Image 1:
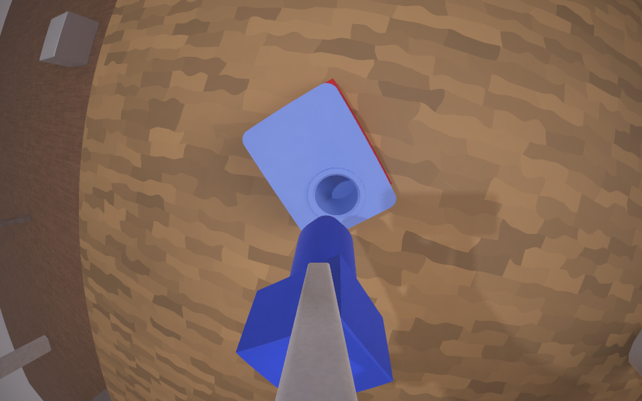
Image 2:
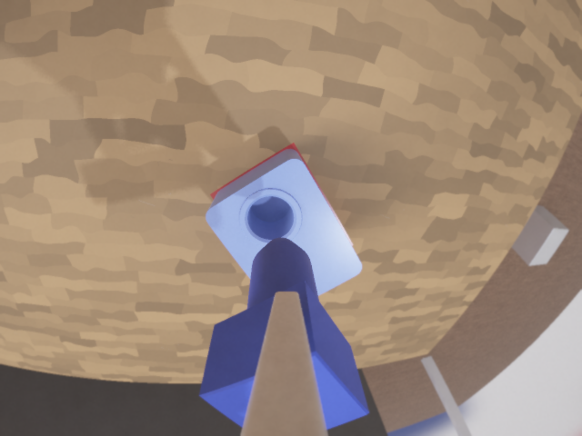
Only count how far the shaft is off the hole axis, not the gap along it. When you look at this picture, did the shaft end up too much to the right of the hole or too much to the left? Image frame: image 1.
left

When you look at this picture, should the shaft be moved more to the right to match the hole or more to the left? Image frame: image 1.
right

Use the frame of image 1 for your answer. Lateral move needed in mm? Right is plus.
4 mm
